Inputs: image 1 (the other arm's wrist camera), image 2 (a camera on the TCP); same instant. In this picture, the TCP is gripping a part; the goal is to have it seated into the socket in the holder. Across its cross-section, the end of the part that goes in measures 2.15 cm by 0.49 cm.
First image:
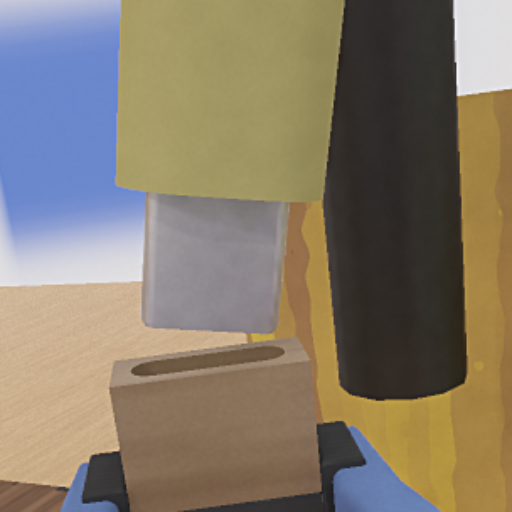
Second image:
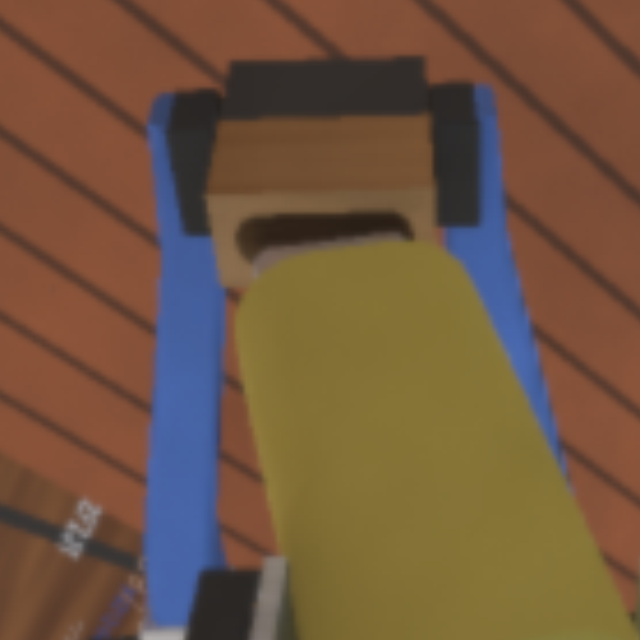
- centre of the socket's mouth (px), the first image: [207, 360]
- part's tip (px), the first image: [209, 327]
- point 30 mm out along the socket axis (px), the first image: [181, 164]
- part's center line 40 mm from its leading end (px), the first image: [228, 49]
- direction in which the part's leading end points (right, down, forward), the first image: [-0.07, 0.93, 0.35]
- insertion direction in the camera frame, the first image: [0.12, 0.93, 0.36]
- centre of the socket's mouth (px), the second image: [325, 239]
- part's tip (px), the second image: [331, 256]
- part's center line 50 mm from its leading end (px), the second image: [409, 488]
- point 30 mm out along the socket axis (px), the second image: [319, 366]
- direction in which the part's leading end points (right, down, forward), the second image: [-0.25, -0.69, 0.68]
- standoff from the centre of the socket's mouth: 5.2 mm
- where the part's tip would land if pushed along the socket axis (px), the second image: [331, 236]
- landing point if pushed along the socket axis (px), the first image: [213, 359]
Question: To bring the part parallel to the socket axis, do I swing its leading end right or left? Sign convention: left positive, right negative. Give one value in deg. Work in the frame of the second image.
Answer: -11
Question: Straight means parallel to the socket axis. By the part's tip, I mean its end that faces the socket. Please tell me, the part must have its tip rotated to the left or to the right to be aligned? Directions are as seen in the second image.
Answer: To the right.
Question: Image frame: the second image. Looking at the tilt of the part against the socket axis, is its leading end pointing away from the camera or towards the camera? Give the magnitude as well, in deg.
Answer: away, 2 degrees
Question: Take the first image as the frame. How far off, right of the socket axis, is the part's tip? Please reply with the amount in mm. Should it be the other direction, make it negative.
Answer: 0.9
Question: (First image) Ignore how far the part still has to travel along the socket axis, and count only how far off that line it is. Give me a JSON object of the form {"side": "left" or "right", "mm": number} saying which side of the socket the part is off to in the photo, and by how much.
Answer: {"side": "right", "mm": 0.9}
